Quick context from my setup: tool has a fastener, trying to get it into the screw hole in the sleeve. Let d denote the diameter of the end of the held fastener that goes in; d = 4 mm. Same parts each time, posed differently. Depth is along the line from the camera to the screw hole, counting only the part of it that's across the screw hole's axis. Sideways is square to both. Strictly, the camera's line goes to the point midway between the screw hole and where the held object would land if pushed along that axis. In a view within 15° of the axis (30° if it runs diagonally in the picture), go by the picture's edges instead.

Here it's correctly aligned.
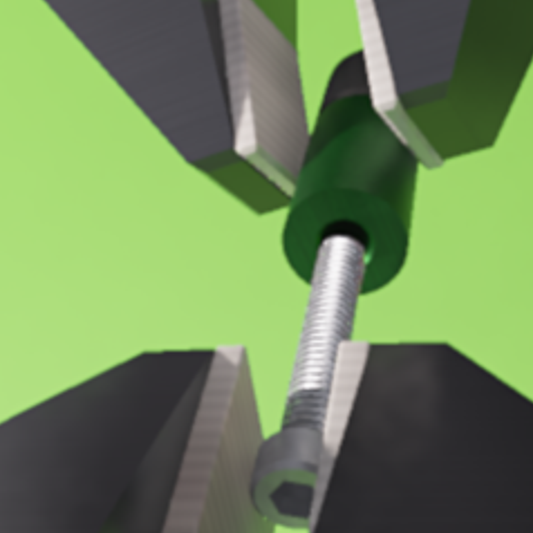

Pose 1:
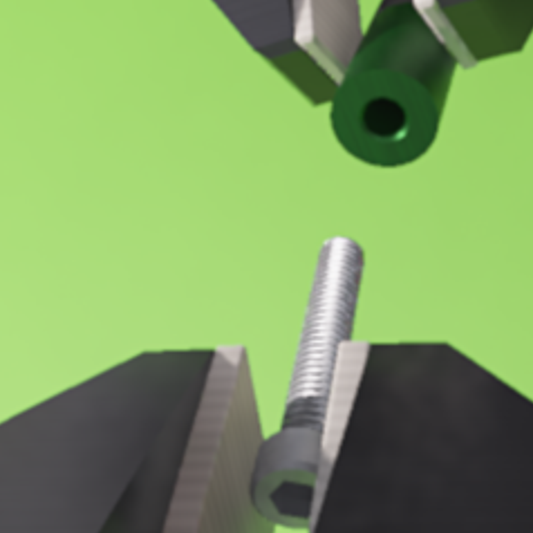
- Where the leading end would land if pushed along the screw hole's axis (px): [384, 135]

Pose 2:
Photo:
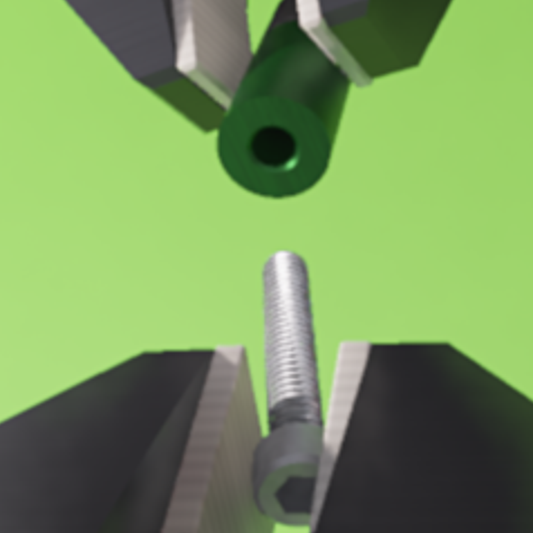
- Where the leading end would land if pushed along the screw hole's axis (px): [309, 184]

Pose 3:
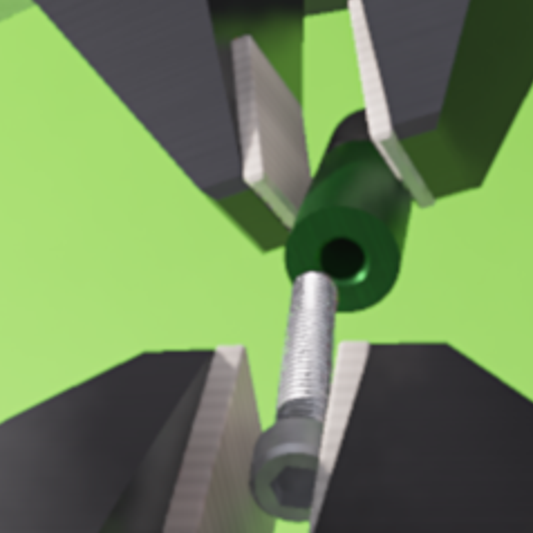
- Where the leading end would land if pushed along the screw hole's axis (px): [327, 252]
